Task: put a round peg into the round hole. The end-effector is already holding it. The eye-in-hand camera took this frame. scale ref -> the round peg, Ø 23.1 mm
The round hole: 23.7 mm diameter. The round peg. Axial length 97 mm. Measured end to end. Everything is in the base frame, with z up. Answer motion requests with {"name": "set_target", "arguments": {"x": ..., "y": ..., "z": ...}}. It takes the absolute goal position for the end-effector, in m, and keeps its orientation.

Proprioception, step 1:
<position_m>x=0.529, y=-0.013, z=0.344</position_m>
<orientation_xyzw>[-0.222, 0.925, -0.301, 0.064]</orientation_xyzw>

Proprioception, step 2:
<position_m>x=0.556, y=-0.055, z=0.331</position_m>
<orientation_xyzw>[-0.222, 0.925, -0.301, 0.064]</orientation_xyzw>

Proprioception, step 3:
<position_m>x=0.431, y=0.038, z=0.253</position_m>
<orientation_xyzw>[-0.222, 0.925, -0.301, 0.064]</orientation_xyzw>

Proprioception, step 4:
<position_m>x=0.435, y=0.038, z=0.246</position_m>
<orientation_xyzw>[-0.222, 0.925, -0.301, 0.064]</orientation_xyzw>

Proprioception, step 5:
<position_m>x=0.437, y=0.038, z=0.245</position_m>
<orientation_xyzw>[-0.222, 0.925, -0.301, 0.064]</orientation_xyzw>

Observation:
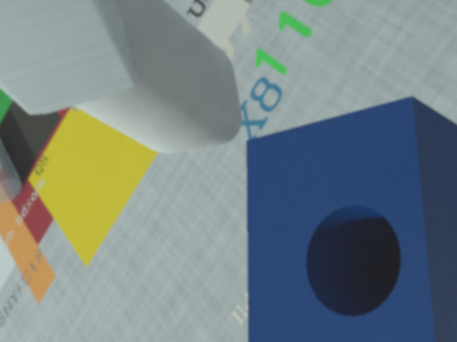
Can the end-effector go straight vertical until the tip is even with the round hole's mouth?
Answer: {"name": "set_target", "arguments": {"x": 0.437, "y": 0.038, "z": 0.217}}
